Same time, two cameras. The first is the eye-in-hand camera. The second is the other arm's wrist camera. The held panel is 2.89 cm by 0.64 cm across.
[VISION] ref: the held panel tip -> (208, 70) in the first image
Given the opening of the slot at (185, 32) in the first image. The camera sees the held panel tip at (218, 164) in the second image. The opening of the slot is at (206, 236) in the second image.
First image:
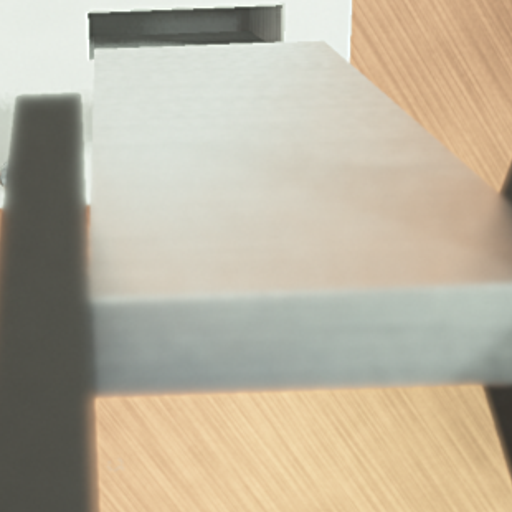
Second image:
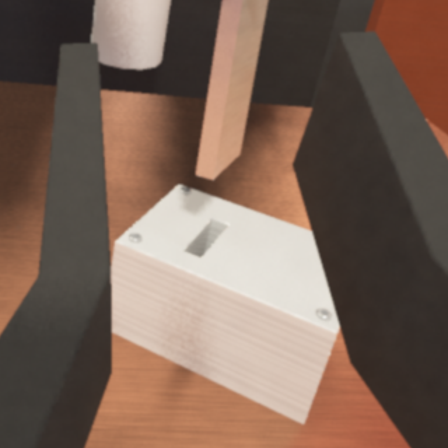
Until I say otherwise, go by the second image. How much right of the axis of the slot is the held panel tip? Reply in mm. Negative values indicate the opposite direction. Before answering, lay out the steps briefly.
Leading end at (218, 164), slot at (206, 236)
Gap along the axis ≈ 30.6 mm
Pushed straight in, it lands at (203, 235)
Its miss has a component of 3.9 px left
Scale that way ≈ 2.65 px/mm
Offset = 3.9 / 2.65 = 1.5 mm
Final answer: -1.5
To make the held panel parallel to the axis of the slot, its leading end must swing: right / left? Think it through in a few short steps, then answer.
Leading end at (218, 164)
50 mm back along its center line: (241, 26)
If it were straight, that would be at (248, 28)
The difference has a component of 6.8 px left
At about 3.09 px/mm, that's 6.8 / 3.09 = 2.2 mm
Its back end leans asin(2.2 / 50) = 3° that way, so its leading end points right
Final answer: left
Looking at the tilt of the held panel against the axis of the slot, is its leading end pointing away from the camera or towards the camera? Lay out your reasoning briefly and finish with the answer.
If it were straight, the held panel would be seen about 65° from end-on
It's seen about 68° from end-on
Its back end leans 68 - 65 = 3° away from the camera, so its leading end points towards the camera
Final answer: towards
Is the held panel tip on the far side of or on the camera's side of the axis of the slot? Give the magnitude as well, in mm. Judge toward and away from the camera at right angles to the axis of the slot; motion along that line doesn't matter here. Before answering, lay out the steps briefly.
Leading end at (218, 164), slot at (206, 236)
Gap along the axis ≈ 30.6 mm
Pushed straight in, it lands at (203, 235)
Its miss has a component of 0.4 px away from the camera
Scale that way ≈ 1.34 px/mm
Offset = 0.4 / 1.34 = 0.3 mm
Final answer: far side, 0.3 mm
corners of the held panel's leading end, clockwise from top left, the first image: (94, 48), (323, 40), (321, 90), (96, 99)
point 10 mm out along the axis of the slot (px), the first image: (192, 40)
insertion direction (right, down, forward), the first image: [-0.02, -0.34, 0.94]
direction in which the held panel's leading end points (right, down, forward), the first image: [0.00, -0.39, 0.92]
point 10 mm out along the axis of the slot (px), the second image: (211, 214)
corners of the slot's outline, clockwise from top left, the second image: (212, 217), (228, 224), (201, 257), (183, 250)
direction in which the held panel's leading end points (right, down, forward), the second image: [-0.08, 0.91, 0.41]
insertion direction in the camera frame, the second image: [-0.11, 0.89, 0.45]
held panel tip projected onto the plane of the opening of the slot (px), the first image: (186, 43)
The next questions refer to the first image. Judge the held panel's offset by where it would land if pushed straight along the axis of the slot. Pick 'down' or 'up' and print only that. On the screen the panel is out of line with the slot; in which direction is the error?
down
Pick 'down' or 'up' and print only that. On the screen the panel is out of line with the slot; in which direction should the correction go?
up
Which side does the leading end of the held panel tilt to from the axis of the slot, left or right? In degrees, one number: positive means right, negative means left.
1
